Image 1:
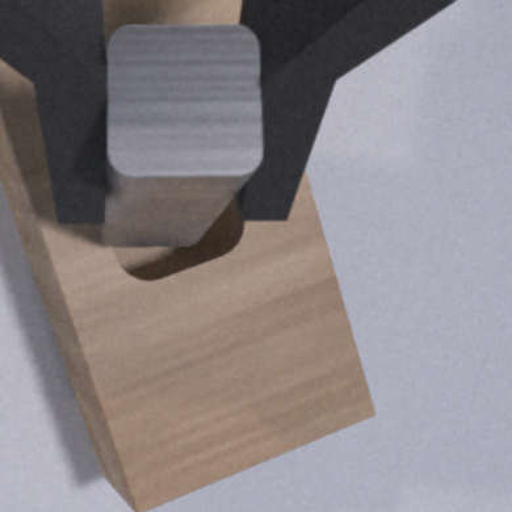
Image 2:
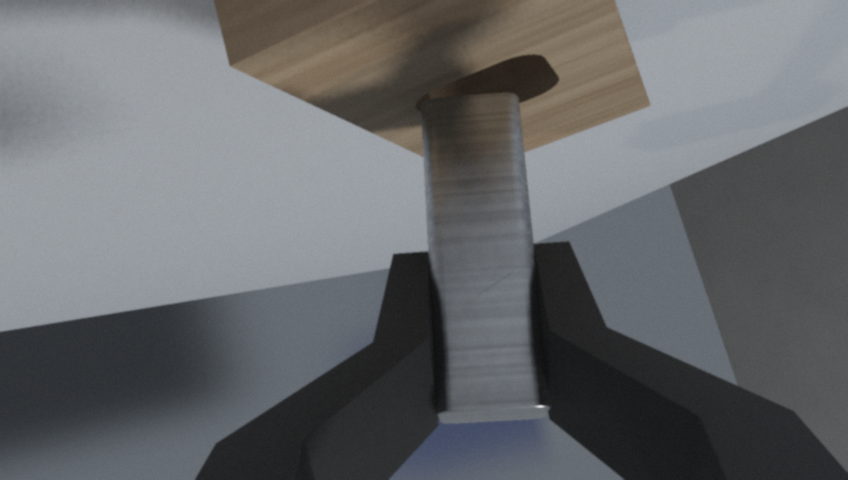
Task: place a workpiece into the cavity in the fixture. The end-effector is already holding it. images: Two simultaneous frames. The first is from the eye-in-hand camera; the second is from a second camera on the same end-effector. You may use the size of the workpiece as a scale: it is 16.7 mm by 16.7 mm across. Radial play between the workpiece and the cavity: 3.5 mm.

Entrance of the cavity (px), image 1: (170, 201)
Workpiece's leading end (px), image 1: (150, 196)
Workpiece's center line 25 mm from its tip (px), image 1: (163, 159)
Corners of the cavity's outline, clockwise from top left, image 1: (82, 155), (213, 111), (253, 244), (127, 291)
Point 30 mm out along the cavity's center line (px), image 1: (235, 197)
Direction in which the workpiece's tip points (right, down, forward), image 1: [-0.02, 0.07, 1.00]
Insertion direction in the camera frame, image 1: [-0.23, -0.10, 0.97]
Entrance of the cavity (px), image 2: (489, 93)
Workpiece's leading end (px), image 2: (470, 119)
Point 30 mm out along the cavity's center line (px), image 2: (537, 252)
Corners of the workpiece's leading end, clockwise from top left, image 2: (419, 99), (519, 90), (515, 137), (426, 144)
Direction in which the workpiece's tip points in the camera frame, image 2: [-0.05, -0.94, 0.33]
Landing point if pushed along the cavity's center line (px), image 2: (464, 98)
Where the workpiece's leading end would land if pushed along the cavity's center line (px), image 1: (143, 196)
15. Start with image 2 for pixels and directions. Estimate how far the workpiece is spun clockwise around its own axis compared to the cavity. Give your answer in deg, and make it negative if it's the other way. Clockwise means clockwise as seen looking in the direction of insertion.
19
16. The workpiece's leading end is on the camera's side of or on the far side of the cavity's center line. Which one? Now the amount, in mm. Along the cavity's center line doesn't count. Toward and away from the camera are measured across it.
1.2 mm to the camera's side
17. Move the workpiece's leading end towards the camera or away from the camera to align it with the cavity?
Away
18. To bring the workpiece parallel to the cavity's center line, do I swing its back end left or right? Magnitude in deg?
11° right
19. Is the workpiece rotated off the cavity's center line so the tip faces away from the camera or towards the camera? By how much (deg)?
12° away
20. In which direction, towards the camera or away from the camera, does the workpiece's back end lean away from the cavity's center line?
Towards
